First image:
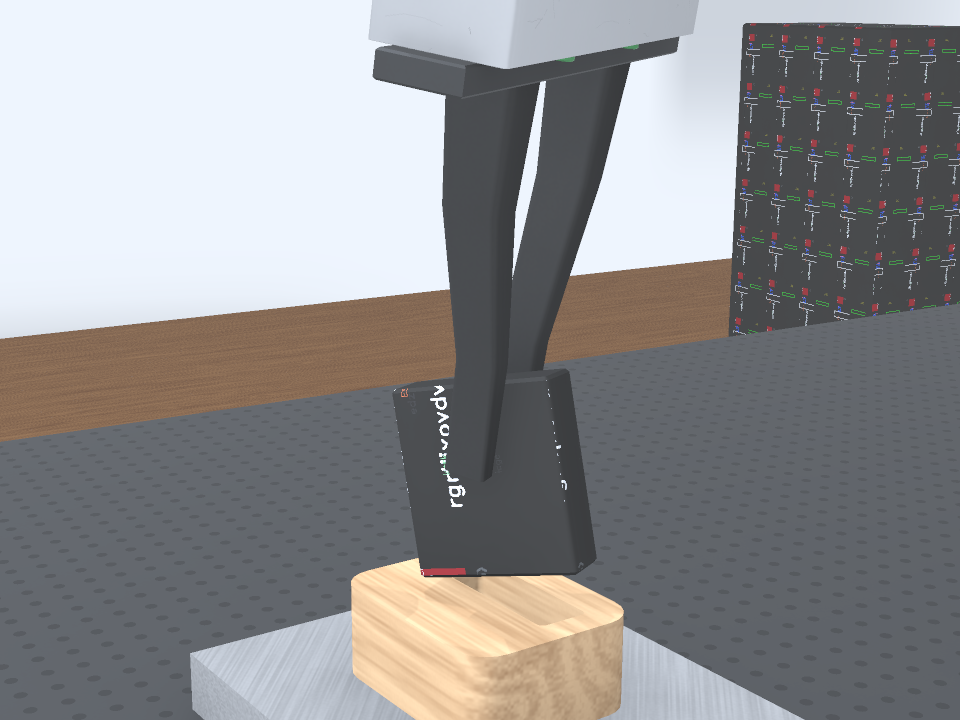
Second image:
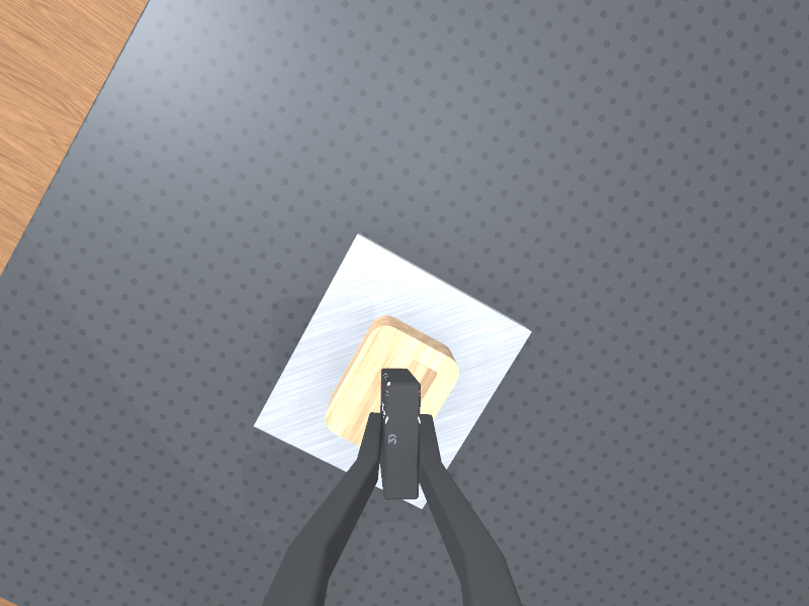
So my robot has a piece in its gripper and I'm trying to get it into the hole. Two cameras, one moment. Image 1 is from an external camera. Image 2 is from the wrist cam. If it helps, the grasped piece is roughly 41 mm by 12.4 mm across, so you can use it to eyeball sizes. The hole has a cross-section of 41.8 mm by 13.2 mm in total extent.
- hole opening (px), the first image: (509, 590)
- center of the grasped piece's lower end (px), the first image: (508, 569)
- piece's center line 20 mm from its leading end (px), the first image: (495, 486)
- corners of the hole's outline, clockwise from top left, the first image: (437, 568), (480, 557), (586, 613), (541, 626)
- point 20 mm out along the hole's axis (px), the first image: (510, 510)
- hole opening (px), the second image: (403, 404)
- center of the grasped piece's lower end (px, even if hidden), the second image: (394, 413)
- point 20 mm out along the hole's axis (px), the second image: (405, 422)
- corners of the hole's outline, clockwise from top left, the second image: (413, 359), (438, 372), (394, 447), (369, 434)
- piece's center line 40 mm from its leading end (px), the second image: (401, 437)
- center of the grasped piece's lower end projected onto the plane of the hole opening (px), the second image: (393, 407)
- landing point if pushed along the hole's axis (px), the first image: (508, 598)

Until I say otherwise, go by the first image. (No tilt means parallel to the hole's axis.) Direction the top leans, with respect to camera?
Away from the camera.

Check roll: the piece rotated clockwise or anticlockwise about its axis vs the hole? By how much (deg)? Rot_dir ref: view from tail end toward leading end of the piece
anticlockwise, 27.5°

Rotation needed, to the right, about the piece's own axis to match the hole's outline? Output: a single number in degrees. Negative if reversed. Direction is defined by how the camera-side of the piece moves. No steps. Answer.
-27.5

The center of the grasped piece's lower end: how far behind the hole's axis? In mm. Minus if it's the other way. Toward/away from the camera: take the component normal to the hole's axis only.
-4.8

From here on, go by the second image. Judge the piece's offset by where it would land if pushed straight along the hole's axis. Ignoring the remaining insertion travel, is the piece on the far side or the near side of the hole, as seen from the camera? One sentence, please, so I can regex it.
It is on the far side.

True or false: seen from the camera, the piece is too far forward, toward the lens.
False
